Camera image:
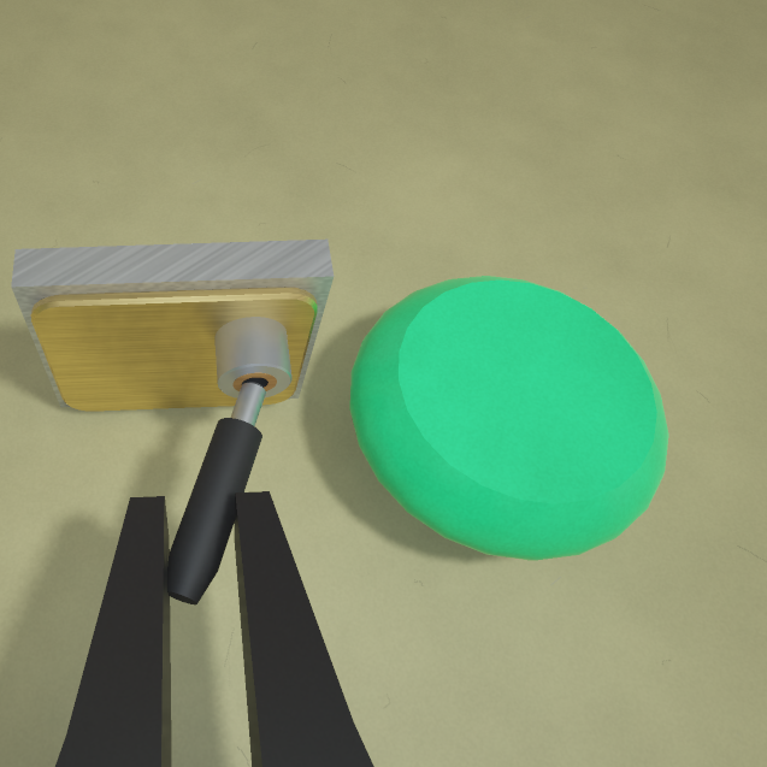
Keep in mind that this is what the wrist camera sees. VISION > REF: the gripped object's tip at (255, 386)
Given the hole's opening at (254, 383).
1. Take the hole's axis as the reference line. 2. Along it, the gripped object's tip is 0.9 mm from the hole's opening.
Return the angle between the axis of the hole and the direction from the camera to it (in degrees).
62°
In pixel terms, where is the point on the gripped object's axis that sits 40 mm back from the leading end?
(194, 560)
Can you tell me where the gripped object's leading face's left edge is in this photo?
(246, 384)
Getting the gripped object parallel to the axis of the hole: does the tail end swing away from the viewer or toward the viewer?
Away
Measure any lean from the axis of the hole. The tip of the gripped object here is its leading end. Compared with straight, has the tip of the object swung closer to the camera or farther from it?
farther
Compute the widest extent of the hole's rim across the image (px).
27 px
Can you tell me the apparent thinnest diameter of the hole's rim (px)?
12 px
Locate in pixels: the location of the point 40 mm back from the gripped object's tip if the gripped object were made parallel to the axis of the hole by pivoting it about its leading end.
(271, 572)
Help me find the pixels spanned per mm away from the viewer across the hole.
2.1
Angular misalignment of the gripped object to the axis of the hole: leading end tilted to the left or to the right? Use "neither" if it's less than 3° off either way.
Right
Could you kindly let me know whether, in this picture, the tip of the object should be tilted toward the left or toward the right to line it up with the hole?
The tip should be tilted toward the left.
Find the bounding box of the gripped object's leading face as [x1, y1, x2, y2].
[246, 381, 263, 391]
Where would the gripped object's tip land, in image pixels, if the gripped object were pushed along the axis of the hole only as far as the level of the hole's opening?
(254, 383)
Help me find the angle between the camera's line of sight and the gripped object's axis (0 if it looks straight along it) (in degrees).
62°
